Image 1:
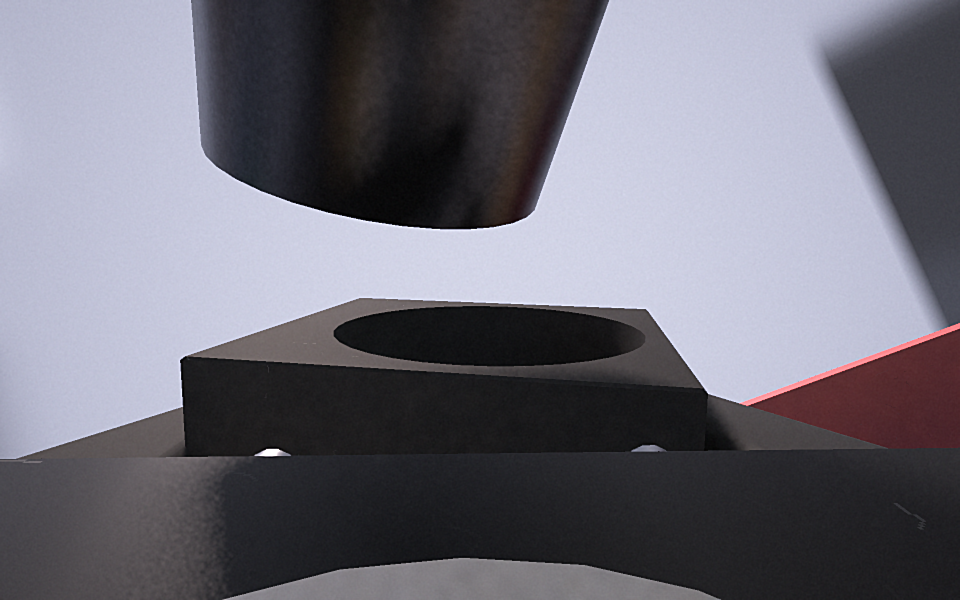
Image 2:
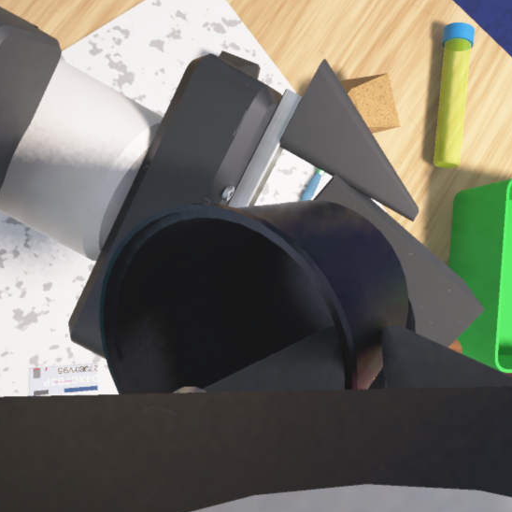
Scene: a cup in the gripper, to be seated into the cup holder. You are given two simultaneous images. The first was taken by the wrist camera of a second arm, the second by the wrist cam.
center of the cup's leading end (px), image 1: (380, 163)
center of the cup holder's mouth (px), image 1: (489, 328)
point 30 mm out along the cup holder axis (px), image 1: (492, 147)
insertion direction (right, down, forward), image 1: [-0.01, 0.99, 0.14]
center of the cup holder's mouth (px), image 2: (331, 331)
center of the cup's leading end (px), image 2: (319, 293)
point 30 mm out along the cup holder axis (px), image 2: (325, 373)
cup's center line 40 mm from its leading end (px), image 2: (218, 353)
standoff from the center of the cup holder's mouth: 26.1 mm
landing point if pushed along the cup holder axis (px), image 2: (326, 268)
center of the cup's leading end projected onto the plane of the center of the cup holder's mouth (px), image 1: (382, 340)
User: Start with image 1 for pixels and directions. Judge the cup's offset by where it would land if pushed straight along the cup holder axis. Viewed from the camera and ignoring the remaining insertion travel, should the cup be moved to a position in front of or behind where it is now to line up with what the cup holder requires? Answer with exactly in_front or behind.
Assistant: behind
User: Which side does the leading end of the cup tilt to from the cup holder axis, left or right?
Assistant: left
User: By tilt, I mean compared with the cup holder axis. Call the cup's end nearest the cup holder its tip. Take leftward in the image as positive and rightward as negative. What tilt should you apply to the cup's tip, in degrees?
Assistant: -10.7°
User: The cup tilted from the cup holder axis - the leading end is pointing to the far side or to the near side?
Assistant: far side
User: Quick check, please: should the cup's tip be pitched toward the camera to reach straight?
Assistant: Yes
